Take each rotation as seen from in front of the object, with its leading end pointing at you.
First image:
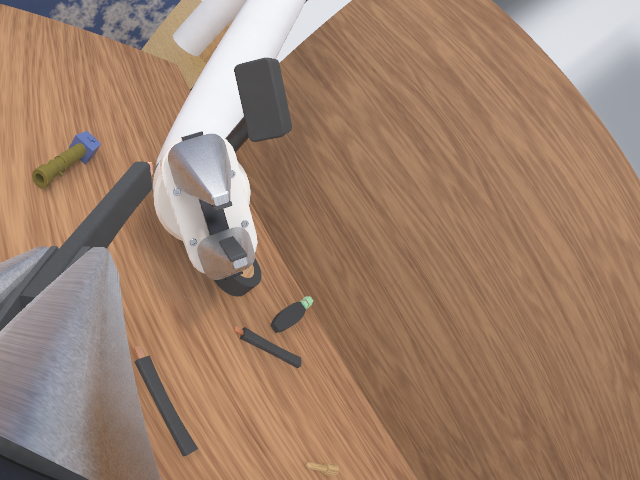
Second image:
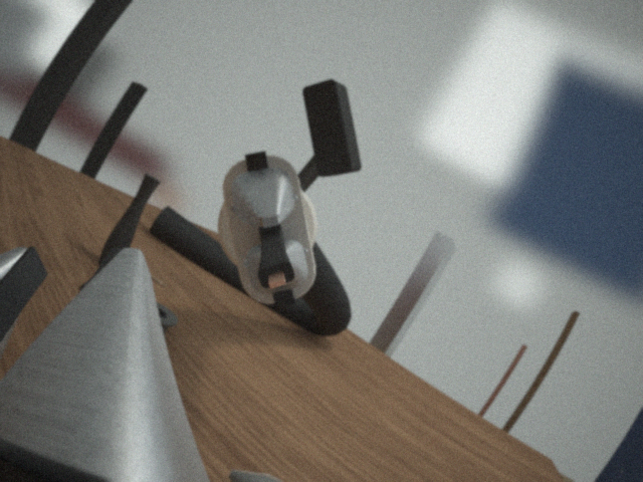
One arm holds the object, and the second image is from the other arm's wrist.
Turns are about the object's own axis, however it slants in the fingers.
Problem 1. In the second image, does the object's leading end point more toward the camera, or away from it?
toward
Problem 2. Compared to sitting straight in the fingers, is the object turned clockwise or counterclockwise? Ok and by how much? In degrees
counterclockwise, 7°
